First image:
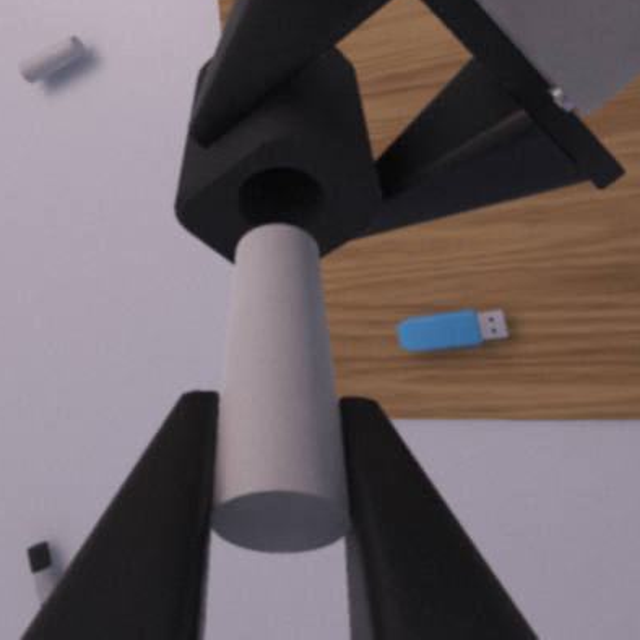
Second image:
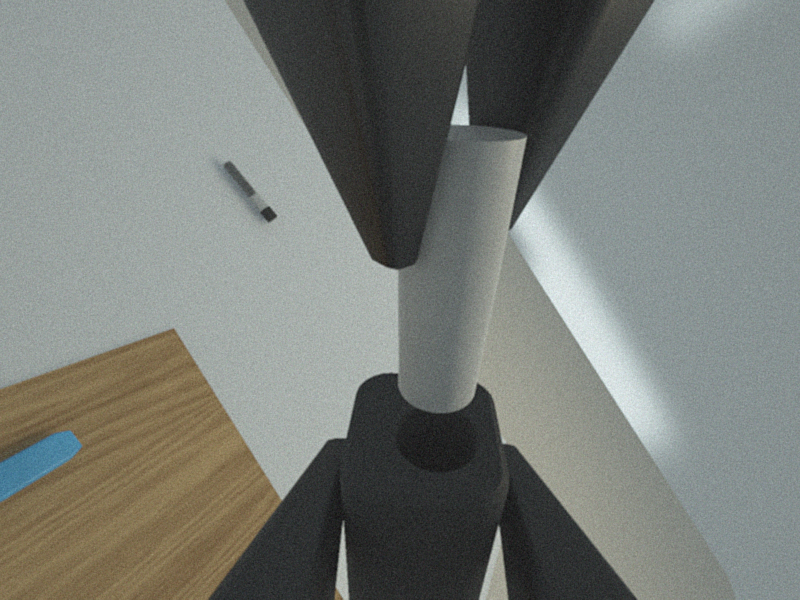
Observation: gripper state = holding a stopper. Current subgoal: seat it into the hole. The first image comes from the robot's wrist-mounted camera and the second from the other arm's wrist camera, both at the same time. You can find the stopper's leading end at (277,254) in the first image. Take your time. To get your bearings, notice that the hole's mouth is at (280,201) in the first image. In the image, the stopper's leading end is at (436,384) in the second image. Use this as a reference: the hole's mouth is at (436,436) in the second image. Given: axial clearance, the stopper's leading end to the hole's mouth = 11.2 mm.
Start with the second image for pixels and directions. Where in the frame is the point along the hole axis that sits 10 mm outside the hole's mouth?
(440,396)
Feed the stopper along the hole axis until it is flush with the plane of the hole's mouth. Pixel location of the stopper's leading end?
(432,429)
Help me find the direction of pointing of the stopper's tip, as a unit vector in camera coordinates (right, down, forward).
[-0.03, 0.87, 0.50]
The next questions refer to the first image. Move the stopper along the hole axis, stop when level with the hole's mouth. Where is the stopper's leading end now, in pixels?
(277,208)
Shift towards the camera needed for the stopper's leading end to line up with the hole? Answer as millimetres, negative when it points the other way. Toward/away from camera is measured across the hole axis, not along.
2
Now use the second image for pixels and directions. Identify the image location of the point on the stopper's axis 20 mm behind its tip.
(446,285)
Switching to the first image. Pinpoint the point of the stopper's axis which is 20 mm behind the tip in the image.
(278,358)
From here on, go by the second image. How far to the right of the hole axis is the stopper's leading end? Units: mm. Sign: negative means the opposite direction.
-1
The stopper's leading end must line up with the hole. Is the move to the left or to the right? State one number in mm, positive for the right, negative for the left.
1
